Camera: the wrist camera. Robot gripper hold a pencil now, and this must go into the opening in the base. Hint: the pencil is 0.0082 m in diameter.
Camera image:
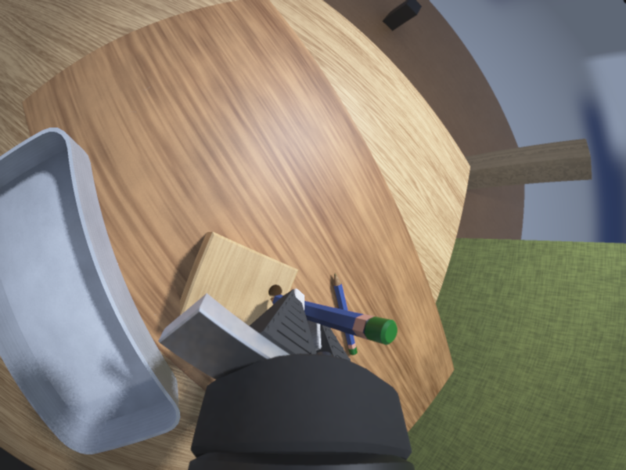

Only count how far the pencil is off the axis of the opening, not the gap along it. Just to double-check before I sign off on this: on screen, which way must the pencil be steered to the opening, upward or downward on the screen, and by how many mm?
Upward, 3.4 mm
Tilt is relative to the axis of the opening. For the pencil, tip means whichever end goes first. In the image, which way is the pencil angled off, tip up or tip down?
Tip down
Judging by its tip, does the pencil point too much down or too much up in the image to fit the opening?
down
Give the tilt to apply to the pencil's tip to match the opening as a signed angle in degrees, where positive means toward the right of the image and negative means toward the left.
+5°
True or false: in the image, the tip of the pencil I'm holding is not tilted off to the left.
False
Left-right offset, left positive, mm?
3.8 mm
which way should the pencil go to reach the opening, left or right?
right
